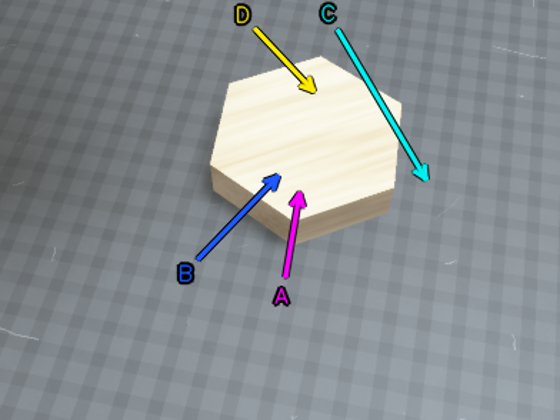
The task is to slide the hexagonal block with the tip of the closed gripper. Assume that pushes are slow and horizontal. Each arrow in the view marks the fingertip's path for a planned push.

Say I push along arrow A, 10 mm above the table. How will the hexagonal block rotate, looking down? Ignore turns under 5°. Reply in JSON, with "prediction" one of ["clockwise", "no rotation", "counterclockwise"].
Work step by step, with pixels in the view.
The push goes from (285, 276) to (299, 193).
In the view, it goes mostly up.
The center of mass is at (307, 147).
The push's line passes through the center of mass.
Pushing up, through the center of mass, slides it with almost no turn.
Answer: {"prediction": "no rotation"}
